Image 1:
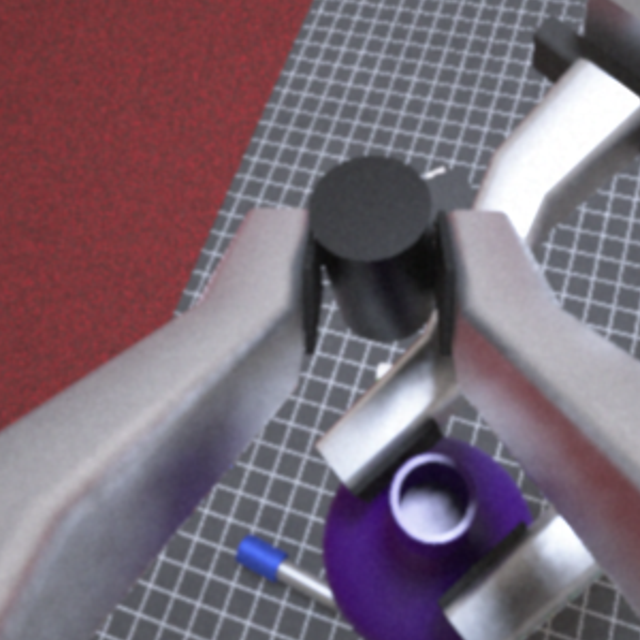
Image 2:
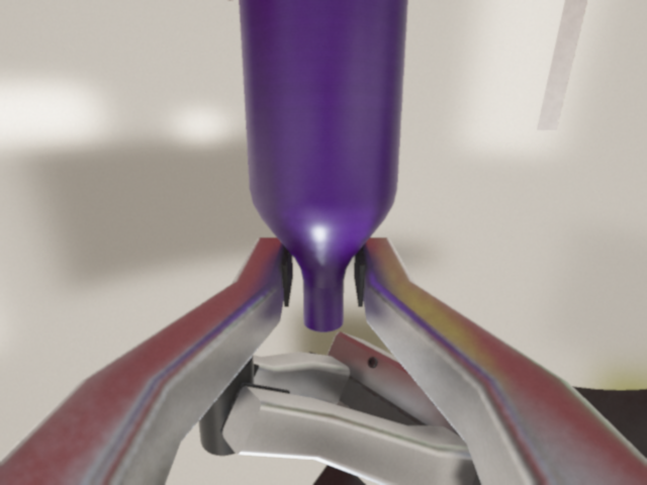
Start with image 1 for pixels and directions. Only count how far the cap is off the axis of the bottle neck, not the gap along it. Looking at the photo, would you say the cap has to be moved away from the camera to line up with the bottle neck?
No
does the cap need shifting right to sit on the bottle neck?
yes
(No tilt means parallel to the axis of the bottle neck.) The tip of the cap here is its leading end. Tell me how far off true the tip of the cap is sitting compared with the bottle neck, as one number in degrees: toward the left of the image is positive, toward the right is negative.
-3°
